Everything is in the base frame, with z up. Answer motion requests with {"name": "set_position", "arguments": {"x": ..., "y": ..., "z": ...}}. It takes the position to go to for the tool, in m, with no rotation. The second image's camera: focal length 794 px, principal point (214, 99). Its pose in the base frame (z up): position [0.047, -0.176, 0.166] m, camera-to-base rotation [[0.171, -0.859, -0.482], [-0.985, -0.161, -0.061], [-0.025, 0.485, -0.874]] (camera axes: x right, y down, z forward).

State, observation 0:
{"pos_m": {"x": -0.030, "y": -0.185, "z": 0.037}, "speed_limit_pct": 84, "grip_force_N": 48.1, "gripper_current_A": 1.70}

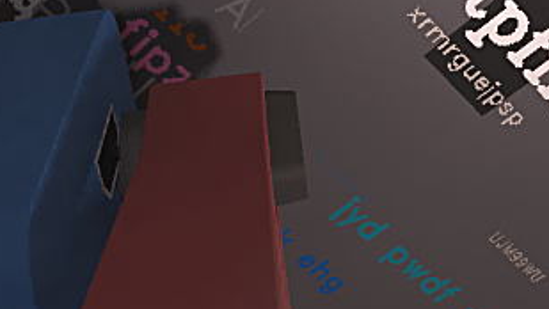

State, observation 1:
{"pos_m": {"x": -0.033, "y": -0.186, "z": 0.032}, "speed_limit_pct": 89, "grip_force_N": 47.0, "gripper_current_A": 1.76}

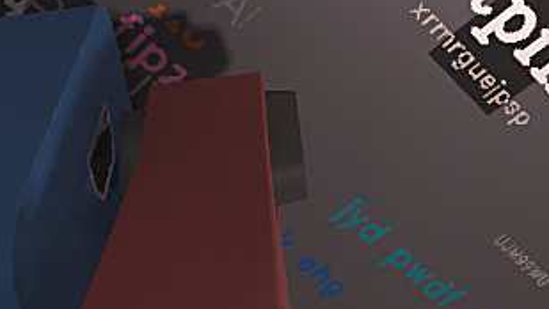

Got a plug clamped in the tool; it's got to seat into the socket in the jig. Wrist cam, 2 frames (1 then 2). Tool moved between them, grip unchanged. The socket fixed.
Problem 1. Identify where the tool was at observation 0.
{"x": -0.030, "y": -0.185, "z": 0.037}
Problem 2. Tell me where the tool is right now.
{"x": -0.033, "y": -0.186, "z": 0.032}
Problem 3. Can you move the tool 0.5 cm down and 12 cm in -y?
{"name": "set_position", "arguments": {"x": -0.033, "y": -0.306, "z": 0.027}}
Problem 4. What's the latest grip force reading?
47.0 N
